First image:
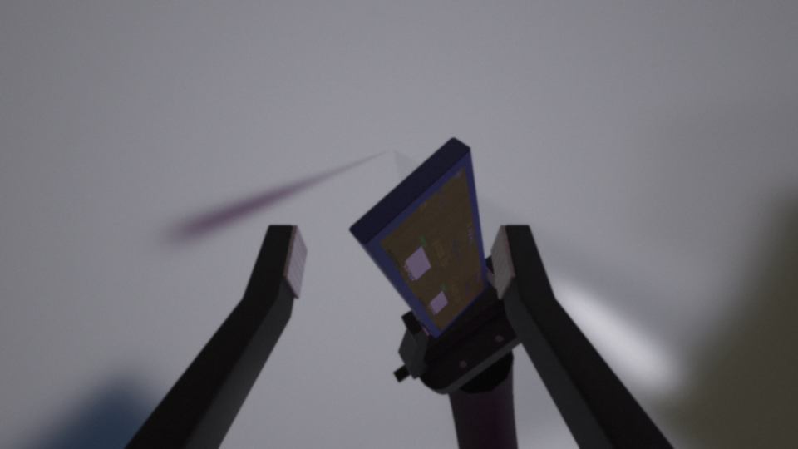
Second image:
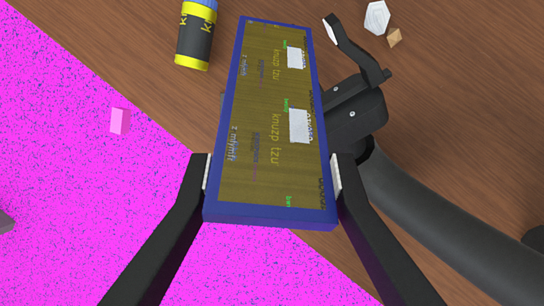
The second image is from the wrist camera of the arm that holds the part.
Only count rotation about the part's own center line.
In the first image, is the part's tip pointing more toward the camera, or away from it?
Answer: Toward
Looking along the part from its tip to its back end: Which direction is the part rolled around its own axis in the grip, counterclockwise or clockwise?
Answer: Counterclockwise
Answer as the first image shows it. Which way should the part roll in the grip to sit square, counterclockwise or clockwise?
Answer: Clockwise
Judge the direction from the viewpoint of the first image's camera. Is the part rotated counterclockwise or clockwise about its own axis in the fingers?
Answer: Counterclockwise
